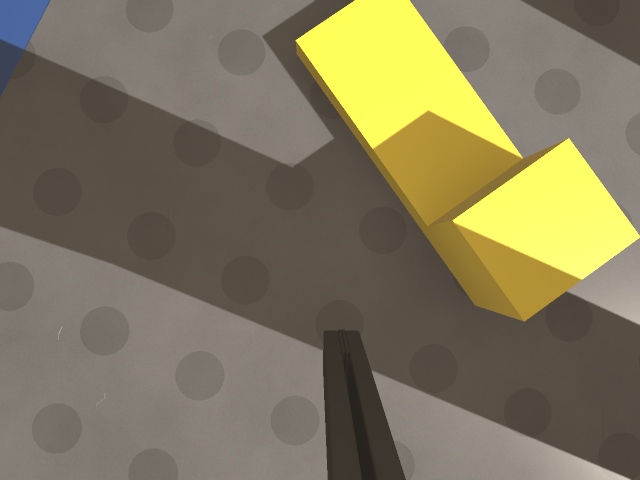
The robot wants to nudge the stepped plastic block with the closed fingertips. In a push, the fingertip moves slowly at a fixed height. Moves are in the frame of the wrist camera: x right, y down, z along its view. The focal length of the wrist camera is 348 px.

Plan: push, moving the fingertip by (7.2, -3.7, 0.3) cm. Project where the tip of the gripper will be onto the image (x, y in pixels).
(538, 243)

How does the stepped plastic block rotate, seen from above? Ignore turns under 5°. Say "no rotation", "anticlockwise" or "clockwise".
anticlockwise

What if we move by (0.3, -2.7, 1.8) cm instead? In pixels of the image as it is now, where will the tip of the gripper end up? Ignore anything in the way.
(344, 269)

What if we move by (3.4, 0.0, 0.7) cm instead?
(429, 343)

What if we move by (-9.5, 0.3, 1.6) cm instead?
(99, 343)

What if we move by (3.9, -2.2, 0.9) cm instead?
(443, 282)

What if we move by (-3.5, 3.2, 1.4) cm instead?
(249, 417)
